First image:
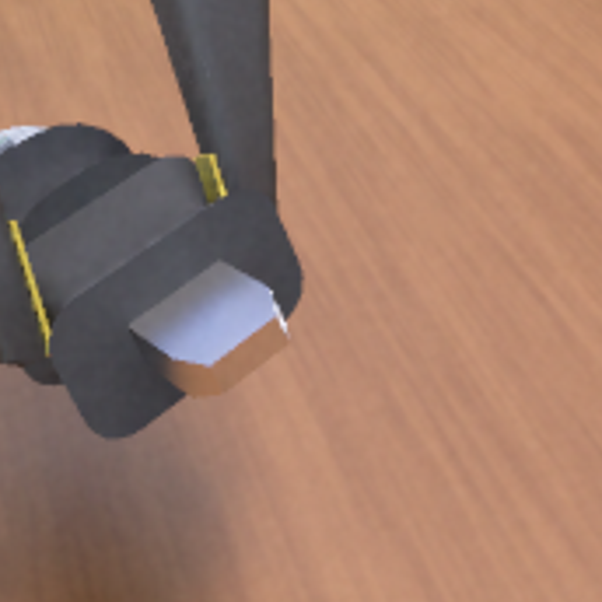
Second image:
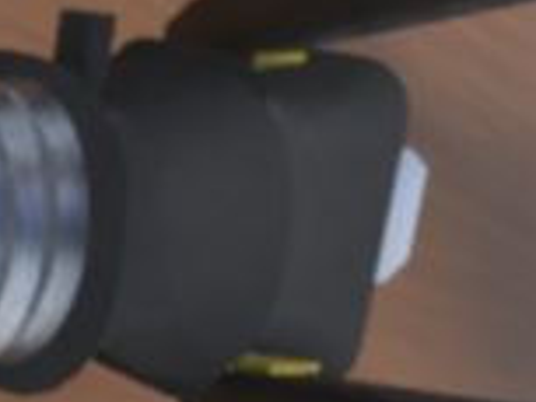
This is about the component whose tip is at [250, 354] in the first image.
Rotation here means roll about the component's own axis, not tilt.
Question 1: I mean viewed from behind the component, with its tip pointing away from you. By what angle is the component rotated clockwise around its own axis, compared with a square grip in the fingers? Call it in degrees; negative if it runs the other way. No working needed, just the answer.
16
